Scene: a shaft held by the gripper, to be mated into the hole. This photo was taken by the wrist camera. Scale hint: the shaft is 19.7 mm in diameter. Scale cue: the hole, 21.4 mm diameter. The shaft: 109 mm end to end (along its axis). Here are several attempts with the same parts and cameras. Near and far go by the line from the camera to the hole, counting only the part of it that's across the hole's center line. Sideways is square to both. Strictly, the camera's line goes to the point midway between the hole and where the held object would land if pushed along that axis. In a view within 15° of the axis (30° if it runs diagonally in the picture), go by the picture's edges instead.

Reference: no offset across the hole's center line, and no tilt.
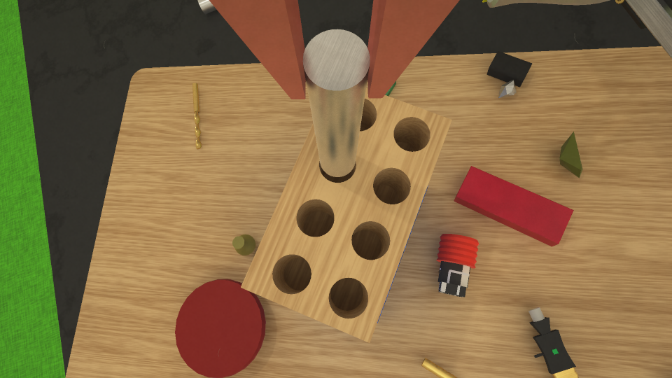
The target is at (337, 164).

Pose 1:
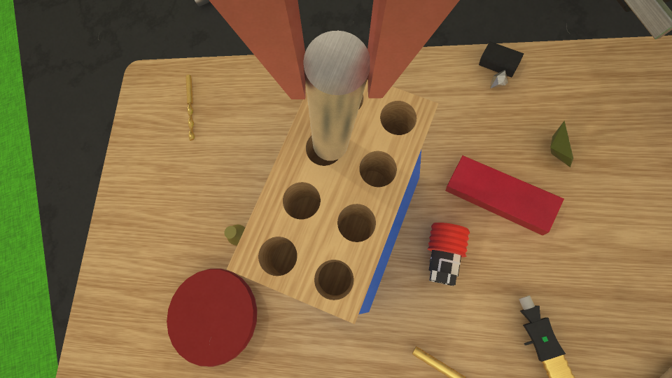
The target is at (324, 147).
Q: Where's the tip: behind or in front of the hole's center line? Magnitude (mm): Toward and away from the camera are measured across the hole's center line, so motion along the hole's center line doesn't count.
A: In front, 1 mm

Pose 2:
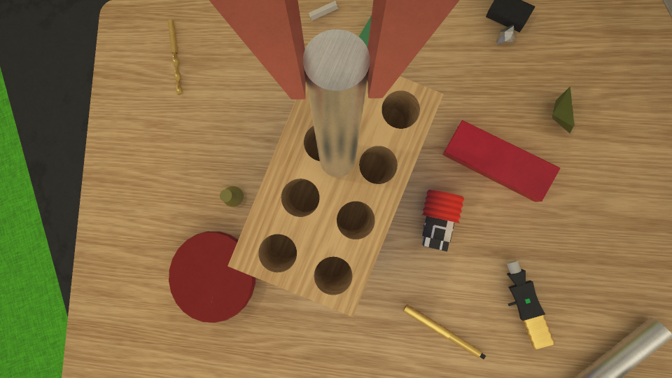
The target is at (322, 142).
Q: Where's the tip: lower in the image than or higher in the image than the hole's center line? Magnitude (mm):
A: Lower, 10 mm

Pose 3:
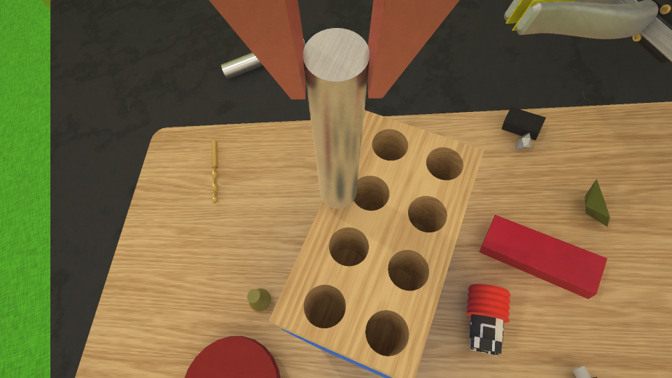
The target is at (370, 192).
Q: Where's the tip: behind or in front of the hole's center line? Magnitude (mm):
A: In front, 5 mm

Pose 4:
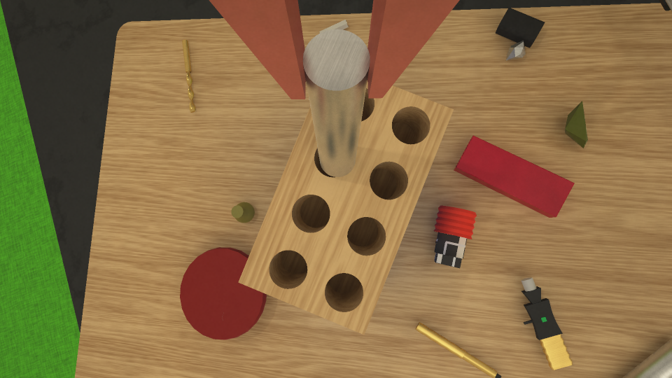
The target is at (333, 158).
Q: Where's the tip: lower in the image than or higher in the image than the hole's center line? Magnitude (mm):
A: Lower, 1 mm

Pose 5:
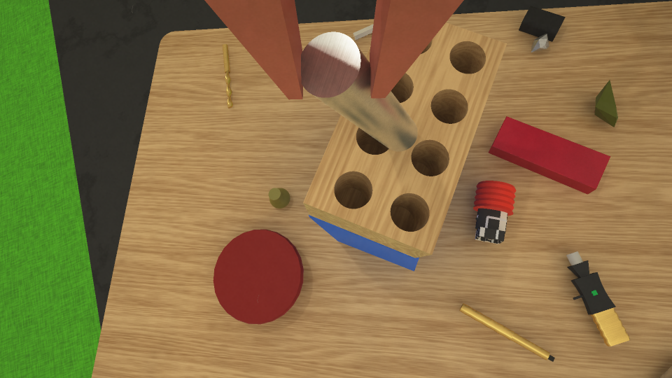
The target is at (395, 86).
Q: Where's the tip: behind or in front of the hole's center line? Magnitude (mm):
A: In front, 31 mm

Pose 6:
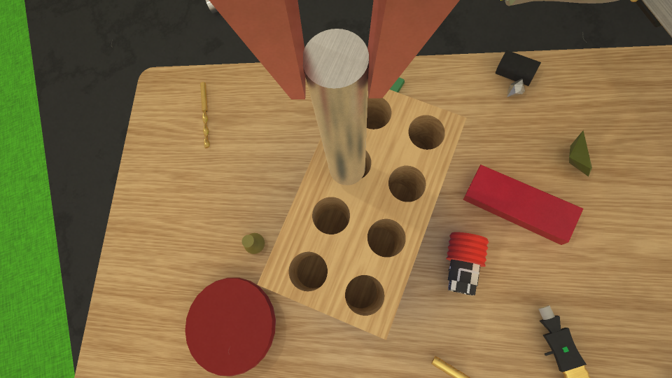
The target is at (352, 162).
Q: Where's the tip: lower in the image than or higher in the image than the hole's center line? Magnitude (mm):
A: Lower, 6 mm

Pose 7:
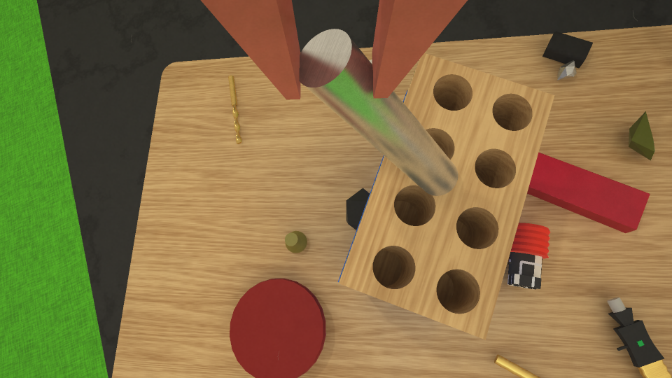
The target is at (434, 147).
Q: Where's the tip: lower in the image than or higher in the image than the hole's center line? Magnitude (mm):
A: Lower, 18 mm
